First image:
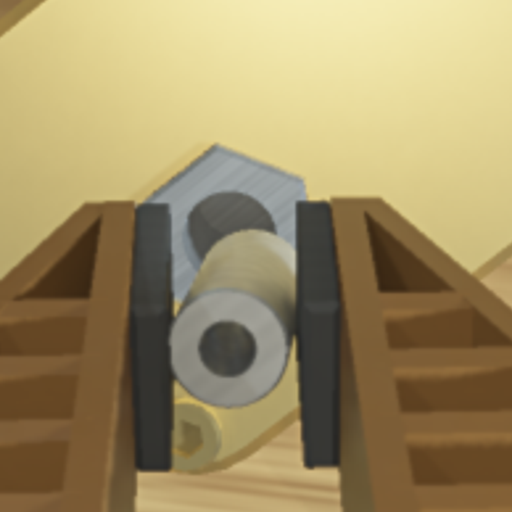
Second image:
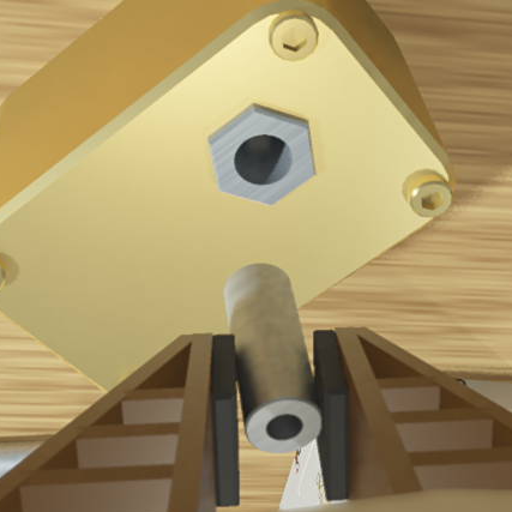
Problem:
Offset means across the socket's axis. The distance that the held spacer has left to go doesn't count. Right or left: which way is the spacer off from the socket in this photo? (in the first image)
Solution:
It's off to the right.

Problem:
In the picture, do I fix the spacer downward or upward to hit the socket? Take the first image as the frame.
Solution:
Fix it downward in the picture.

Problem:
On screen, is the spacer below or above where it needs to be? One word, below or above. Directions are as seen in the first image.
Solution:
above

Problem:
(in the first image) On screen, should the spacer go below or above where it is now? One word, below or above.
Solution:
below

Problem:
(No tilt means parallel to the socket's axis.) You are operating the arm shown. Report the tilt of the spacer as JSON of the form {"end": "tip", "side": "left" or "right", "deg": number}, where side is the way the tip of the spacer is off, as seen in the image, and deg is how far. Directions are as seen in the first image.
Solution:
{"end": "tip", "side": "right", "deg": 2.5}

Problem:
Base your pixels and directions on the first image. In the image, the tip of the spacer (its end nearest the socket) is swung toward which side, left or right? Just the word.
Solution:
right

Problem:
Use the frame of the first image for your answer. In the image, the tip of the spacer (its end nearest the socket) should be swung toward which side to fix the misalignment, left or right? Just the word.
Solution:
left
